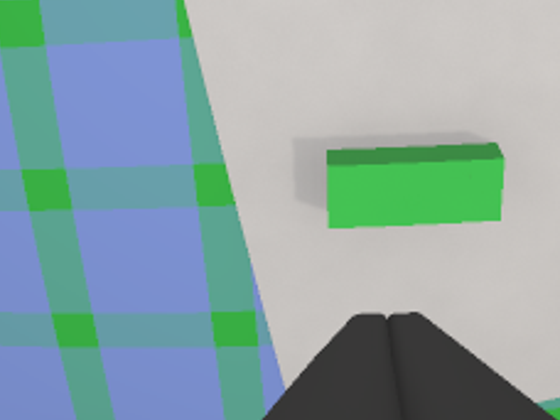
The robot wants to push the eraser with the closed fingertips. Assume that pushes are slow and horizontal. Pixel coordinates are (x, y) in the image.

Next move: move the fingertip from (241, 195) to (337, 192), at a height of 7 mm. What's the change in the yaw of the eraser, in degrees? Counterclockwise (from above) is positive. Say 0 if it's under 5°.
0

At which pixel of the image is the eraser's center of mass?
(414, 185)
